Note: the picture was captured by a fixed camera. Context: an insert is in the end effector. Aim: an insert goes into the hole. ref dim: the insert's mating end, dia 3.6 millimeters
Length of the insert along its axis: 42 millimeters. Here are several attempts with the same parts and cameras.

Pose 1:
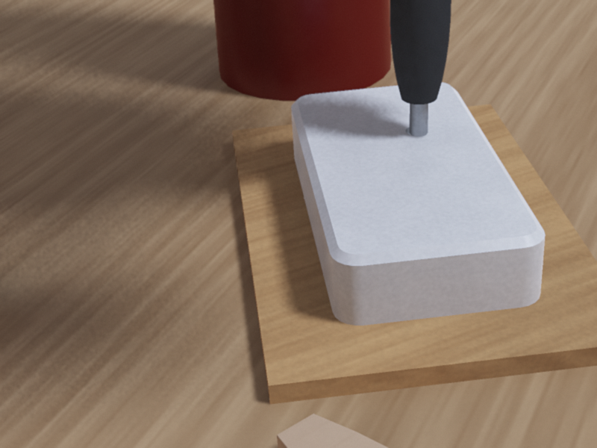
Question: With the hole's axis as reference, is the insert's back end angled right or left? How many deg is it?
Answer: right, 1°
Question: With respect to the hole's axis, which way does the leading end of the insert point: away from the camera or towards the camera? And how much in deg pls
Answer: towards, 1°
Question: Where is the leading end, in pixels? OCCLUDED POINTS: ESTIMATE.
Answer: [418, 132]

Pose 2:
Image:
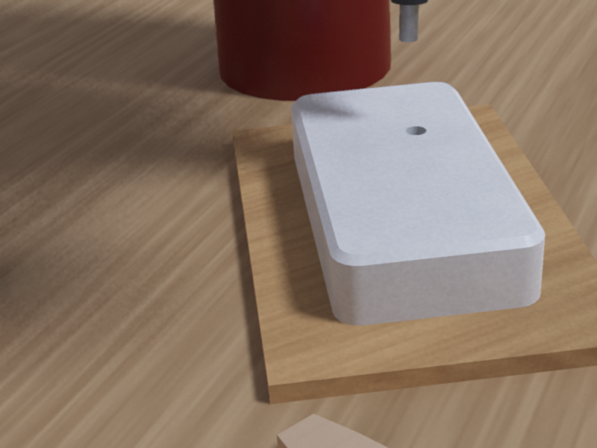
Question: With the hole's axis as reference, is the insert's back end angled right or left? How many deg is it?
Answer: right, 1°
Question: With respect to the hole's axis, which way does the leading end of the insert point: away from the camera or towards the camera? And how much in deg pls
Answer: towards, 6°
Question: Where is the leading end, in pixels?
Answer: [408, 40]

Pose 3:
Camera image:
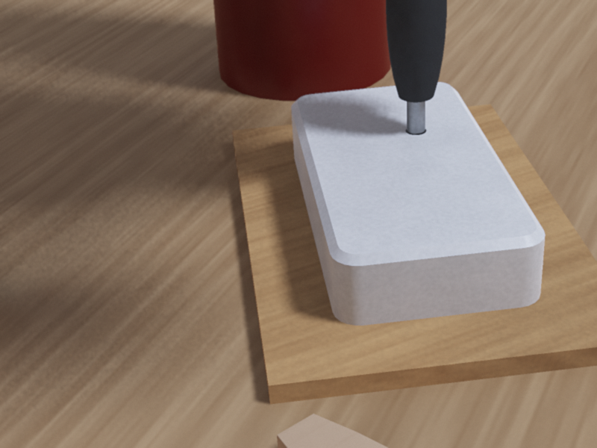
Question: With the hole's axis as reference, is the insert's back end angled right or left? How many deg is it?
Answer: 0°
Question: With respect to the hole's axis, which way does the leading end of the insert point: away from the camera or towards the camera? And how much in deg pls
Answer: 0°
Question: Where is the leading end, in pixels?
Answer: [416, 129]

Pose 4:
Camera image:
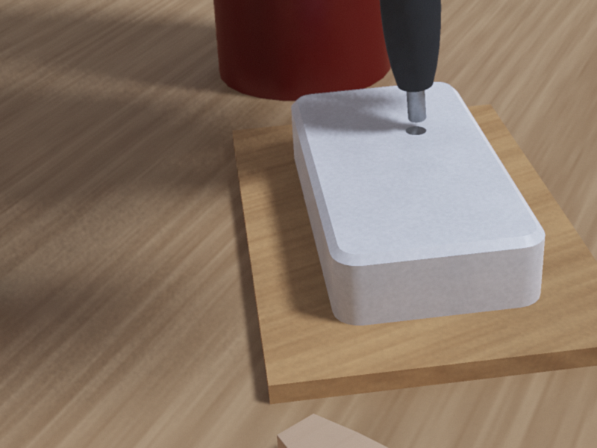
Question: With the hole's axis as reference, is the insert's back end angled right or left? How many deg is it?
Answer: left, 3°
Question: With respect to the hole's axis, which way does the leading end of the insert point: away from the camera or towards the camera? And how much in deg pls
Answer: away, 2°
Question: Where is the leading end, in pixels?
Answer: [417, 118]

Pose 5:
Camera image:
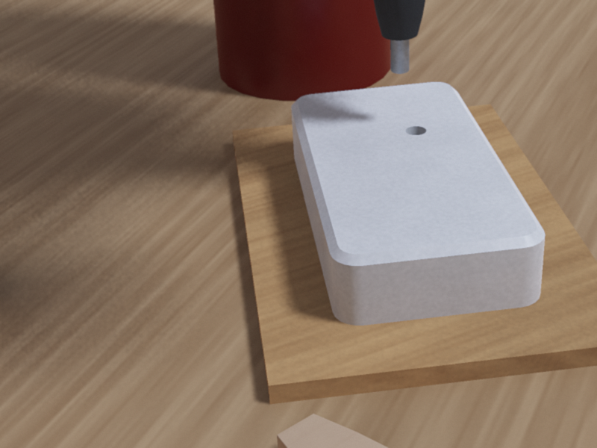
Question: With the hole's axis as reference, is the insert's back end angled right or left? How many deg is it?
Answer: 0°
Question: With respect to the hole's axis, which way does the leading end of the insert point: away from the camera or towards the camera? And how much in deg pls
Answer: 0°
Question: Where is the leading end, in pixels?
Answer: [399, 70]

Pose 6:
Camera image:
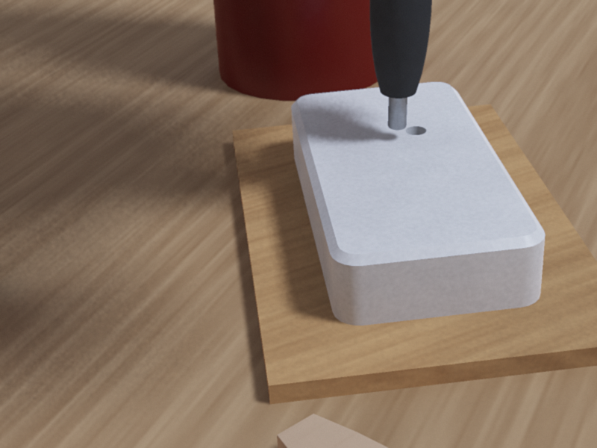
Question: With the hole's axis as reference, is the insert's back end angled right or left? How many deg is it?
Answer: right, 2°
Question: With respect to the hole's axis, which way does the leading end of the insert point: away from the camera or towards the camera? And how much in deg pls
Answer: away, 1°
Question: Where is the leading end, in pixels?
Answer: [397, 126]

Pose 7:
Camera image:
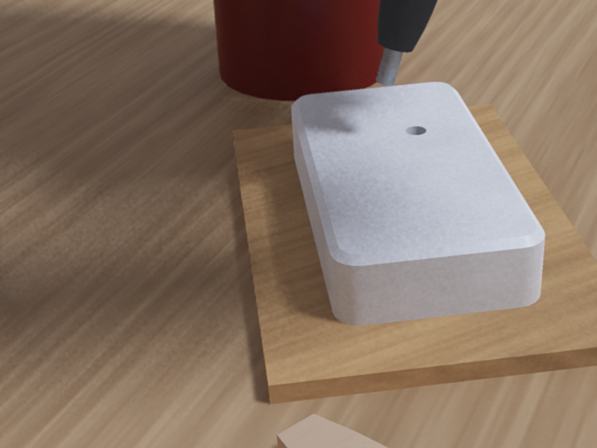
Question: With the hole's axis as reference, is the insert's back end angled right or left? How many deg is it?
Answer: right, 16°
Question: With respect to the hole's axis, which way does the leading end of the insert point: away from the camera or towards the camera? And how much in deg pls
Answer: towards, 5°
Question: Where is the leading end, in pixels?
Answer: [384, 82]

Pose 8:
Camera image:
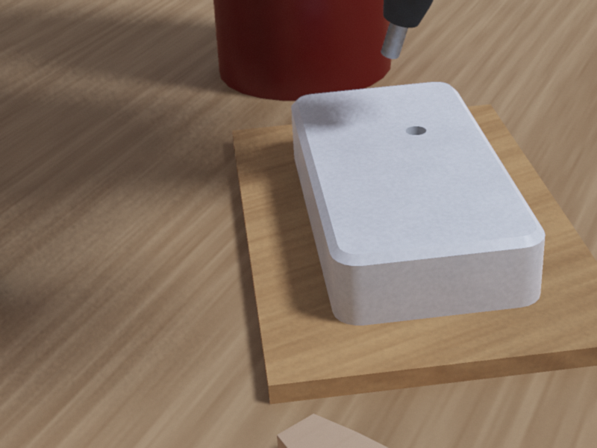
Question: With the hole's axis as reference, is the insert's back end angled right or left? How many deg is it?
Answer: right, 17°
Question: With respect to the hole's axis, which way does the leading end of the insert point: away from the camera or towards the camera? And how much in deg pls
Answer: away, 4°
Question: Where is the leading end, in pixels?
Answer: [389, 54]
